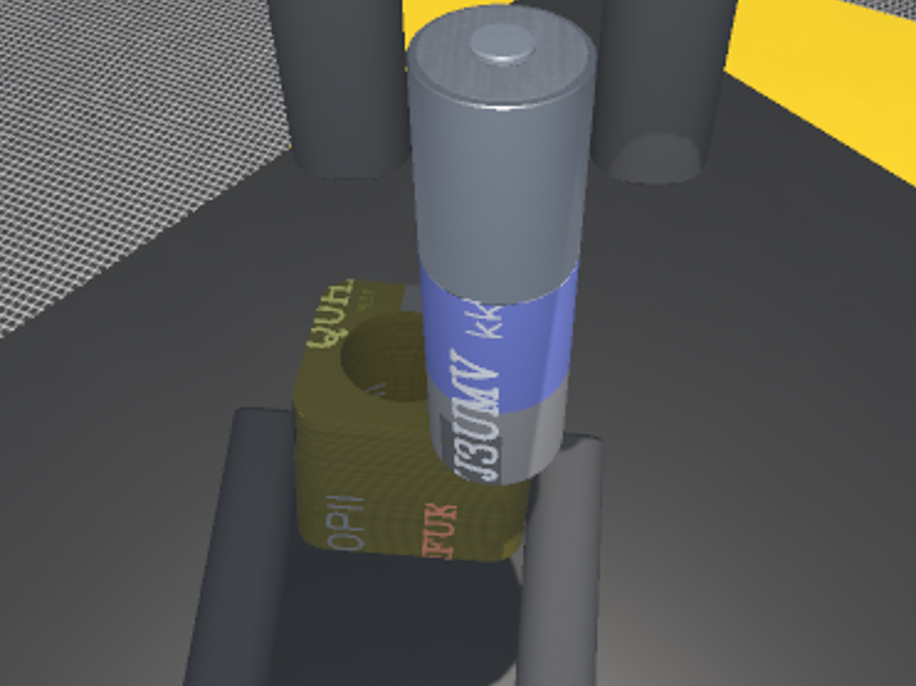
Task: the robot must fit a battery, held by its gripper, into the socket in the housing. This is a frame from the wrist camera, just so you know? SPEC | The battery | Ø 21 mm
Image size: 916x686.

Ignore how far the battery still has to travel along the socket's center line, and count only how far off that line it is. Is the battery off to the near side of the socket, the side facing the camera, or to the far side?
near

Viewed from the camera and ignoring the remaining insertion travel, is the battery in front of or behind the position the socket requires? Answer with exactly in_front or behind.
in_front

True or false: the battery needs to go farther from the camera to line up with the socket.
True

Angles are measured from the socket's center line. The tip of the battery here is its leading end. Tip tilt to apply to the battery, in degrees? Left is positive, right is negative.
+4°

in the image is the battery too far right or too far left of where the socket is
too far right

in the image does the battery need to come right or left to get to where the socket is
left

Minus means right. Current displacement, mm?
-15.9 mm

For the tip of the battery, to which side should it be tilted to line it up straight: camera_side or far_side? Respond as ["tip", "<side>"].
["tip", "camera_side"]
